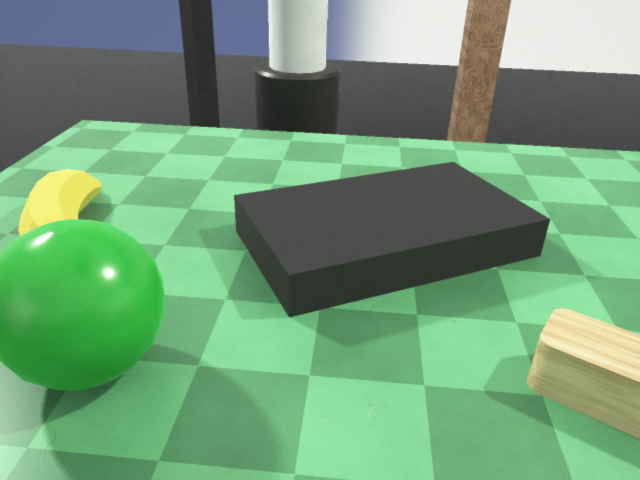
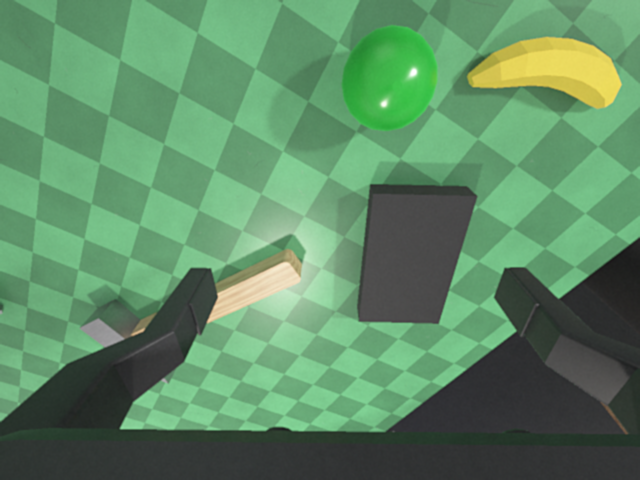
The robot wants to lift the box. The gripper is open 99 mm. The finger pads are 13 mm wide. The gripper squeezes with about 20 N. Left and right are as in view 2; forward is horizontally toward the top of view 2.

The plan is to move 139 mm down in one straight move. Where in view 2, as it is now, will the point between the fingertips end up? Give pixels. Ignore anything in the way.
[339, 163]

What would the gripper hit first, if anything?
Nothing
